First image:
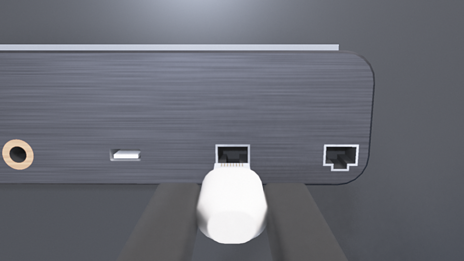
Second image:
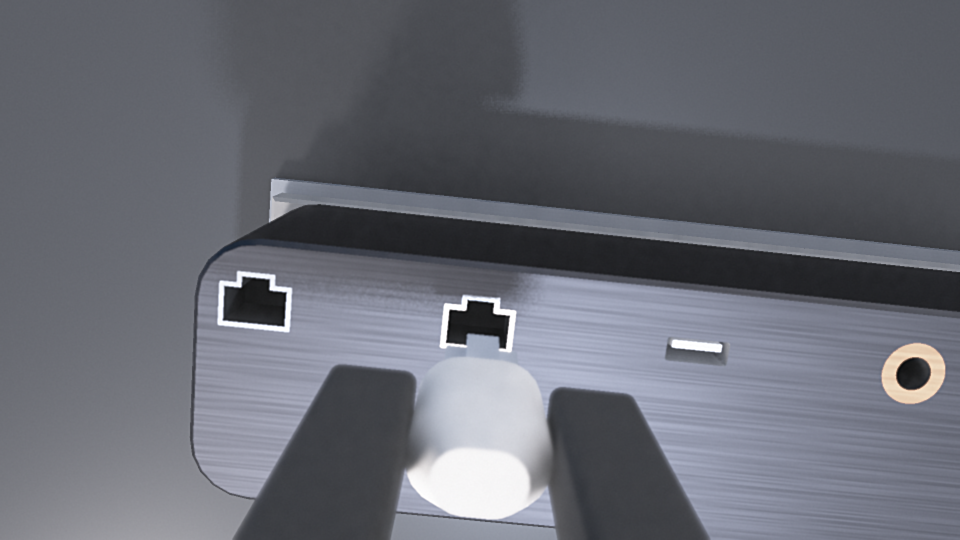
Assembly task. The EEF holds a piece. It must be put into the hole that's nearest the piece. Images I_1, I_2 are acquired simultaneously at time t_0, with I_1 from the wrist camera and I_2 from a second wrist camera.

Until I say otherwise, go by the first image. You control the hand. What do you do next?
It's lined up and straight, so slide it straight in.
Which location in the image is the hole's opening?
(232, 155)
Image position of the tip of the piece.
(231, 172)
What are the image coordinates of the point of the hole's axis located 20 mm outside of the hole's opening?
(232, 170)
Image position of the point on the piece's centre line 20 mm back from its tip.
(231, 194)
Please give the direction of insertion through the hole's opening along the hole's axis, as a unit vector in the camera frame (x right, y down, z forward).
[0.01, -0.20, 0.98]
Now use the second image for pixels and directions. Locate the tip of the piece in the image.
(479, 367)
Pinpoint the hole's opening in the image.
(477, 329)
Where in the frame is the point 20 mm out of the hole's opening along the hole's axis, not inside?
(478, 361)
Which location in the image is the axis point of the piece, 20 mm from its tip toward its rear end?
(479, 413)
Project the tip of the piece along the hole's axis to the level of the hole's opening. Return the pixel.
(478, 329)
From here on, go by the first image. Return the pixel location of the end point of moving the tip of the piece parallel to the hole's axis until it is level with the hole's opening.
(232, 155)
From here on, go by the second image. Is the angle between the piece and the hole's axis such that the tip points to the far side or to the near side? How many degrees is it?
0.0 deg
